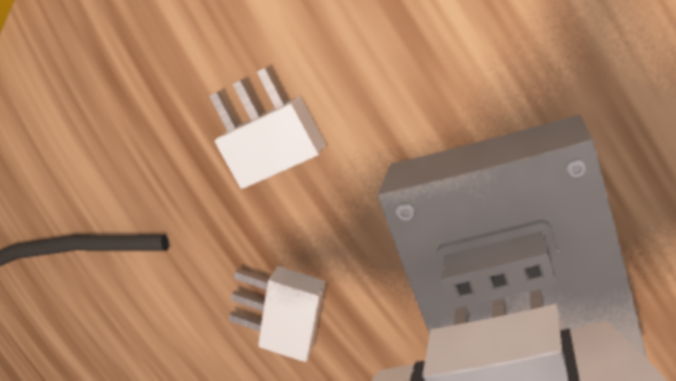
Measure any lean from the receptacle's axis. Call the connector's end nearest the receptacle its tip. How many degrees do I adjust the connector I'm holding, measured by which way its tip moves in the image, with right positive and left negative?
-2°
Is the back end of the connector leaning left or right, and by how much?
Left, 2°
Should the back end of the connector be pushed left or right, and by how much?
Right, 2°
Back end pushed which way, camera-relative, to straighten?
Toward the camera.
